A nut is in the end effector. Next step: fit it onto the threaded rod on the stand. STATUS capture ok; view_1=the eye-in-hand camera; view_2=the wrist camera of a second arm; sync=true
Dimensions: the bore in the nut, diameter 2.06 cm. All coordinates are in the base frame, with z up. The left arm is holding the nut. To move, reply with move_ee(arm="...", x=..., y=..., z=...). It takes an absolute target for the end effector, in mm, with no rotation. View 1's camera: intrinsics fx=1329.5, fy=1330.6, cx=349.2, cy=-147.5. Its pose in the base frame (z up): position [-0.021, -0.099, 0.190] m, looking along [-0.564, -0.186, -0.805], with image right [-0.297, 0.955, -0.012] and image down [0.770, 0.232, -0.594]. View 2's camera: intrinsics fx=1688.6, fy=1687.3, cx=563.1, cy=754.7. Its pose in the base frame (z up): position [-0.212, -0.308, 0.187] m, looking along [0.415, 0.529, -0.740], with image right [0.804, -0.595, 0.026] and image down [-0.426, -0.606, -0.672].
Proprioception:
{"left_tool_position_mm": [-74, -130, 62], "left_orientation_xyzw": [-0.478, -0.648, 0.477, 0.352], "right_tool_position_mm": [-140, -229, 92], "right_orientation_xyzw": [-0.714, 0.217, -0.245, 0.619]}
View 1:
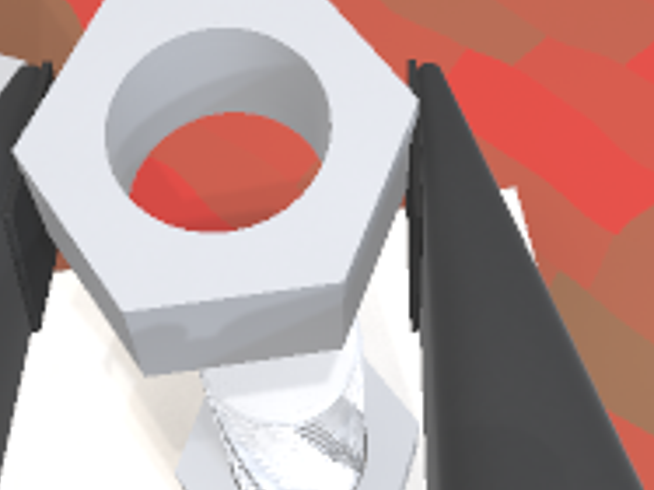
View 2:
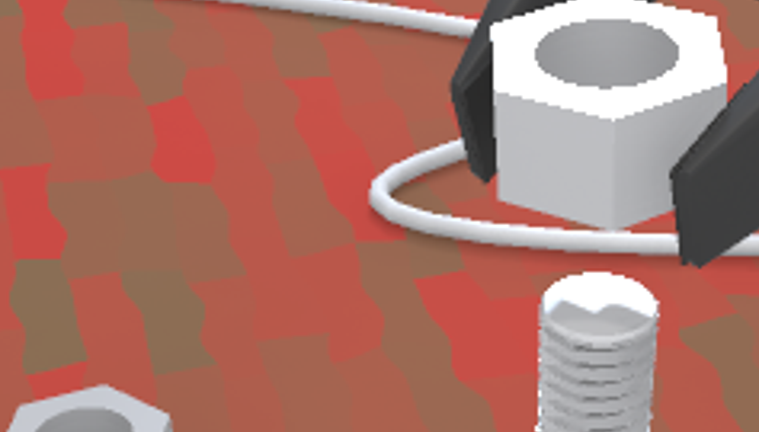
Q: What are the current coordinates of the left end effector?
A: [-74, -130, 62]

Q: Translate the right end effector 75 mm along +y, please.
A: move_ee(arm="right", x=-140, y=-154, z=92)

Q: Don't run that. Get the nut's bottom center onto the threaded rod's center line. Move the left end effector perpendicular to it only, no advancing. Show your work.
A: Now at [-74, -130, 62]
Move by [4, 5, 0]
x: -74 + 4 = -70
y: -130 + 5 = -125
z: 62 + 0 = 62
=> move_ee(arm="left", x=-70, y=-125, z=62)
